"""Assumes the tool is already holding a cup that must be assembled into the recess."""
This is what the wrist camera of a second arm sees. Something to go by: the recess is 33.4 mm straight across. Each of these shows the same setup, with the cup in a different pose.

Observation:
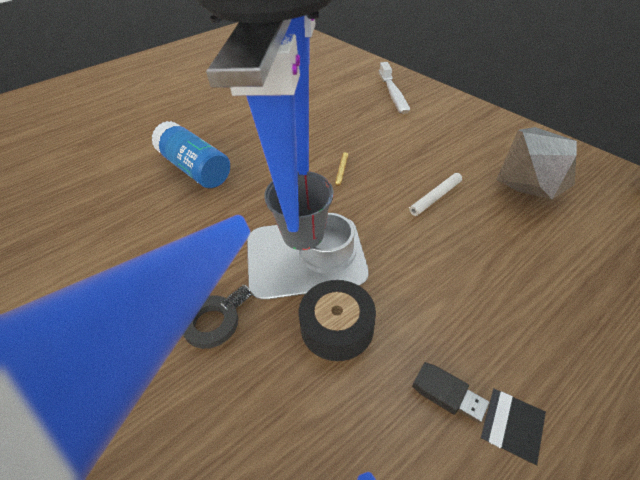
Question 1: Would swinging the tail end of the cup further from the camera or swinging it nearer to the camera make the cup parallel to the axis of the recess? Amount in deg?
further, 2.0°
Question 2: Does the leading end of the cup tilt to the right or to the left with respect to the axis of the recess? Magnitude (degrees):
right, 0.2°
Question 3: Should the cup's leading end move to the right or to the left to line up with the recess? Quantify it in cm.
right, 1.65 cm
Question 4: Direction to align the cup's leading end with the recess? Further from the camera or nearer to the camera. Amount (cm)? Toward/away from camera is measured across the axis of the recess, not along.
further, 0.23 cm
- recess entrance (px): (326, 231)
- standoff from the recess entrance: 0.07 cm

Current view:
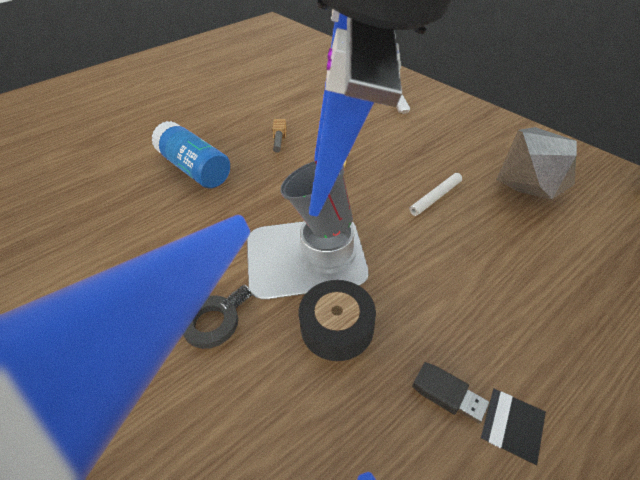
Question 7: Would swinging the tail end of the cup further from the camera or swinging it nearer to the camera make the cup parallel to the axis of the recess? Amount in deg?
nearer, 9.6°
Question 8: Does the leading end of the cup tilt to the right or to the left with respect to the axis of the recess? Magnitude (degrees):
right, 19.7°
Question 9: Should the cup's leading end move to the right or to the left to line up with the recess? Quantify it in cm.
left, 0.42 cm
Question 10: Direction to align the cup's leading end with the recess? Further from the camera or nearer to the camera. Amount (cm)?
further, 0.13 cm
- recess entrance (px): (326, 231)
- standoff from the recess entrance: 0.79 cm

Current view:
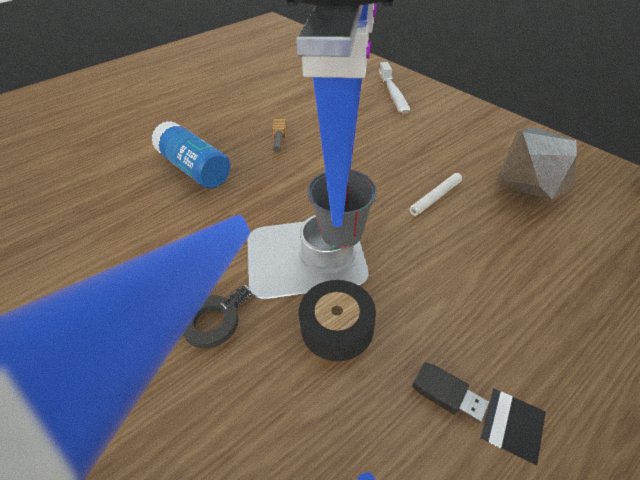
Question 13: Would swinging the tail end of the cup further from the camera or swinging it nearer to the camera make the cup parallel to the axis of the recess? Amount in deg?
further, 0.1°
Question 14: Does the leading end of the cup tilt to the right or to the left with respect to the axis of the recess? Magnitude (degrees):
0.0°
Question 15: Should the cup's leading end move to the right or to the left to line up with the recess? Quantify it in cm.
left, 1.01 cm
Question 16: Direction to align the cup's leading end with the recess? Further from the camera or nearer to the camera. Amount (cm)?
further, 0.25 cm
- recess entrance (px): (326, 231)
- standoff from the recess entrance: 0.06 cm

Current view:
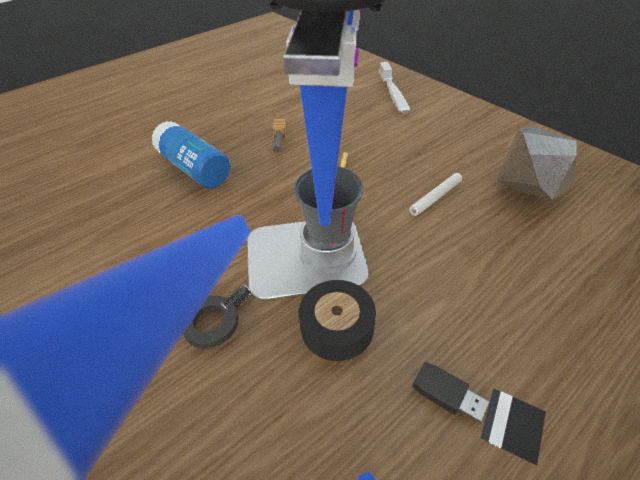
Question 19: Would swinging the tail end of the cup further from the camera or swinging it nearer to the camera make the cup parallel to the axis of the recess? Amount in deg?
further, 1.2°
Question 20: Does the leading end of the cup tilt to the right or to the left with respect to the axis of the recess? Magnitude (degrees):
left, 0.4°
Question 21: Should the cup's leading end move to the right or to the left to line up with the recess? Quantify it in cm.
left, 0.16 cm
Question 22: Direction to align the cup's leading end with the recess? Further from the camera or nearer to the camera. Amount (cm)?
further, 0.17 cm
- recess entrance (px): (326, 231)
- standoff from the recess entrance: 0.31 cm

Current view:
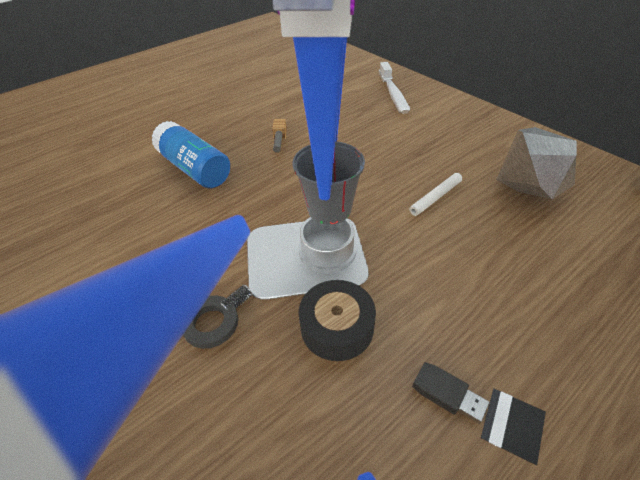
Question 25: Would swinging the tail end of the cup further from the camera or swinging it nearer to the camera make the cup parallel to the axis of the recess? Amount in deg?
nearer, 0.4°
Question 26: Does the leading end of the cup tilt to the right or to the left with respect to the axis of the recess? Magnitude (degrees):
left, 0.2°
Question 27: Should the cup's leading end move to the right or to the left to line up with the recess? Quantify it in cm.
left, 0.22 cm
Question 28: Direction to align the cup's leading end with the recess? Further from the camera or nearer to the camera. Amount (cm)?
nearer, 0.08 cm
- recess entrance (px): (326, 231)
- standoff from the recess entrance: 1.96 cm

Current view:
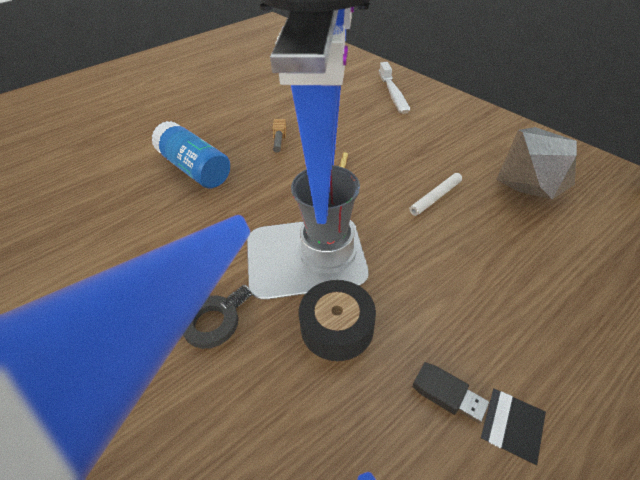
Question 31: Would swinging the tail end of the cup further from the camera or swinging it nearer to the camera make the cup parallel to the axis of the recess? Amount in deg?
0.0°
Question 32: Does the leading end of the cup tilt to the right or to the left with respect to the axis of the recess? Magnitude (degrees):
0.0°
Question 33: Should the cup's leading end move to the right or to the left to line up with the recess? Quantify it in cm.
0.00 cm
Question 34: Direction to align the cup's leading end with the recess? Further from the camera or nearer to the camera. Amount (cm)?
0.00 cm
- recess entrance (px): (326, 231)
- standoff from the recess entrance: 0.22 cm

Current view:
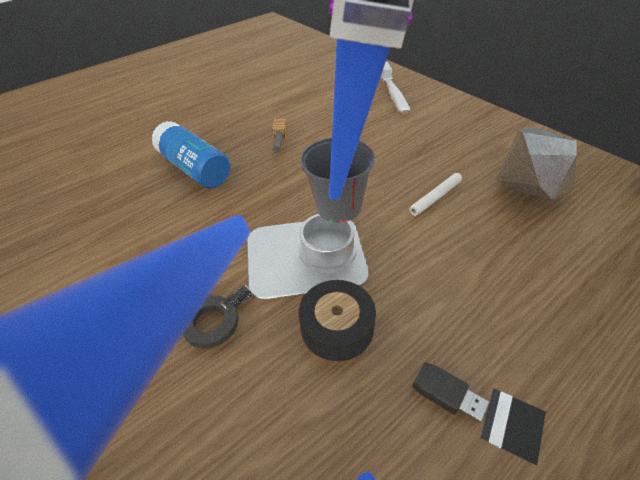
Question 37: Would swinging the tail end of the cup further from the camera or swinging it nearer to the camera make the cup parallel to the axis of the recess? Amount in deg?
nearer, 0.3°
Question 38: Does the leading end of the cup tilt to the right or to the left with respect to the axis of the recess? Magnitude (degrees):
right, 1.2°
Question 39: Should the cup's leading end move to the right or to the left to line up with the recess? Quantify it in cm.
left, 0.82 cm
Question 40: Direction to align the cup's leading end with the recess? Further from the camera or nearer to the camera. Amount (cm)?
further, 0.33 cm
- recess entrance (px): (326, 231)
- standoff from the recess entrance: 2.51 cm
